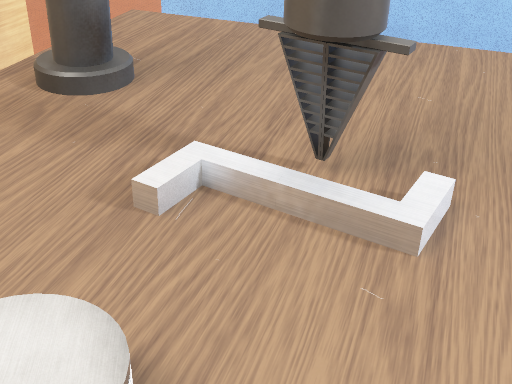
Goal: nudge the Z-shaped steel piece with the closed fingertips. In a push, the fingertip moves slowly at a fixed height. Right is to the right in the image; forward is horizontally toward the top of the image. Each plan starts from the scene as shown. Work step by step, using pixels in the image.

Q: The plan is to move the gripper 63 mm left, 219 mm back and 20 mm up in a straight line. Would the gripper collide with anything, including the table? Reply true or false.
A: Path of the gripper's tip: (322, 157) to (212, 373)
Height above the table: 9 mm to 29 mm
After 42 mm, a finger hits the Z-shaped steel piece at (308, 174).
Answer: true

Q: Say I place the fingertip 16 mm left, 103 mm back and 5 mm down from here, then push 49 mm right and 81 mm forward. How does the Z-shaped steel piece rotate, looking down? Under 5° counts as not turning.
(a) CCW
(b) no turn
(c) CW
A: Center of mass: (294, 192)
Path: (311, 249) to (374, 180)
Looking along the push, its line passes 33 mm right of the center of mass.
Pushing on the right turns it counterclockwise.
Answer: a

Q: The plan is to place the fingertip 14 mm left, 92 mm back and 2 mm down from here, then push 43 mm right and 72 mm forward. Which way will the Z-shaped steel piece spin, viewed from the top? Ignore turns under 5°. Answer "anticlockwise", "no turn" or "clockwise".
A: Center of mass: (294, 192)
Path: (313, 233) to (369, 174)
Looking along the push, its line passes 29 mm right of the center of mass.
Pushing on the right turns it counterclockwise.
Answer: anticlockwise

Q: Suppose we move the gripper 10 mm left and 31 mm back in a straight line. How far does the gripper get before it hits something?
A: Path of the gripper's tip: (322, 157) to (312, 178)
Height above the table: 9 mm to 9 mm
Nothing is in the way.
Answer: All the way

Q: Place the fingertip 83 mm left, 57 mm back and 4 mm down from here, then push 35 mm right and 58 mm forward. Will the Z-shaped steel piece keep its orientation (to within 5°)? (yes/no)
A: Center of mass: (294, 192)
Path: (197, 201) to (254, 159)
Looking along the push, its line passes 49 mm left of the center of mass.
Pushing on the left turns it clockwise.
Answer: no

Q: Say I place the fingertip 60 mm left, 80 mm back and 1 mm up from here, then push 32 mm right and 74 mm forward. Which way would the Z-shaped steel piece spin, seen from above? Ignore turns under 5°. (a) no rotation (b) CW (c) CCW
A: Center of mass: (294, 192)
Path: (233, 215) to (283, 158)
Looking along the push, its line passes 23 mm left of the center of mass.
Pushing on the left turns it clockwise.
Answer: b

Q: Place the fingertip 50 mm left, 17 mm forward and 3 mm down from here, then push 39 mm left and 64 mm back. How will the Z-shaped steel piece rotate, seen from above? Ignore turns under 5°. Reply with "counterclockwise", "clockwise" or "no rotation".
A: Center of mass: (294, 192)
Path: (250, 149) to (188, 192)
Looking along the push, its line passes 59 mm right of the center of mass.
Pushing on the right turns it counterclockwise.
Answer: counterclockwise

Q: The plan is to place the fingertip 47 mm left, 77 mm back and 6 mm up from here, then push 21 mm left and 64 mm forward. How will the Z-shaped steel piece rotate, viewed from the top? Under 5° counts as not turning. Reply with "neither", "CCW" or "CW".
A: Center of mass: (294, 192)
Path: (256, 207) to (225, 157)
Looking along the push, its line passes 31 mm left of the center of mass.
Pushing on the left turns it clockwise.
Answer: CW
